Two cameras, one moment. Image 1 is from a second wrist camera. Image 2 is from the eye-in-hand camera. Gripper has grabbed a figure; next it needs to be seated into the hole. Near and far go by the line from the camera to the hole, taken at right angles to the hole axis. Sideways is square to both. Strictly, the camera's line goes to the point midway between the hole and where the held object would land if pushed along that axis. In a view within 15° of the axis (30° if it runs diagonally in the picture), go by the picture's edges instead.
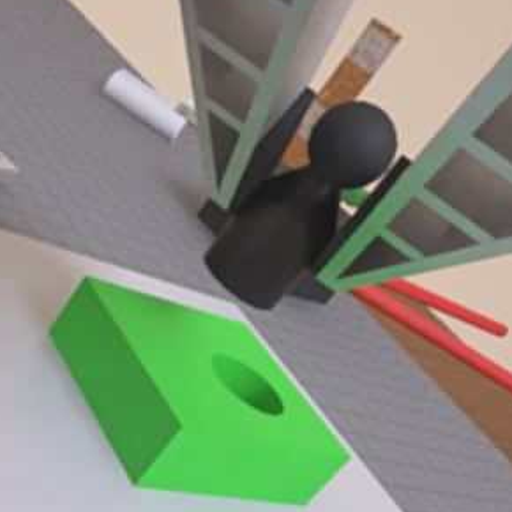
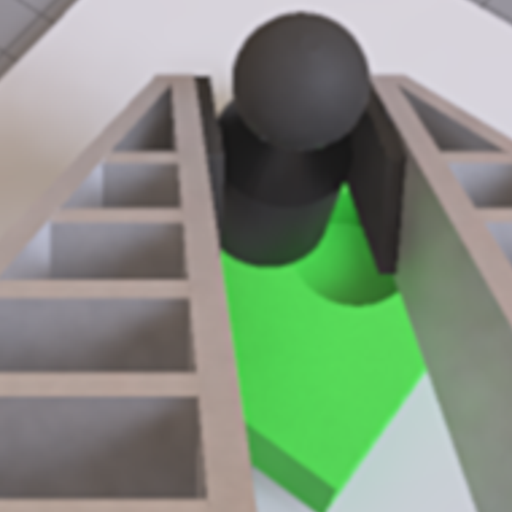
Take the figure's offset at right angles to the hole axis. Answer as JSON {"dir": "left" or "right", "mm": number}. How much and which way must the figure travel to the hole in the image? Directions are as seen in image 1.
{"dir": "right", "mm": 12.4}

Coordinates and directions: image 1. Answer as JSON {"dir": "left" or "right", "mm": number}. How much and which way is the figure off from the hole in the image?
{"dir": "left", "mm": 12.4}

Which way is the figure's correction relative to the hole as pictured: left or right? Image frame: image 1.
Right

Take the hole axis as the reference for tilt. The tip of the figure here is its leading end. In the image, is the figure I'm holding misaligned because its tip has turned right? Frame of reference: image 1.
No

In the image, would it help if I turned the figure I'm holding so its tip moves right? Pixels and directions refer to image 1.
Yes
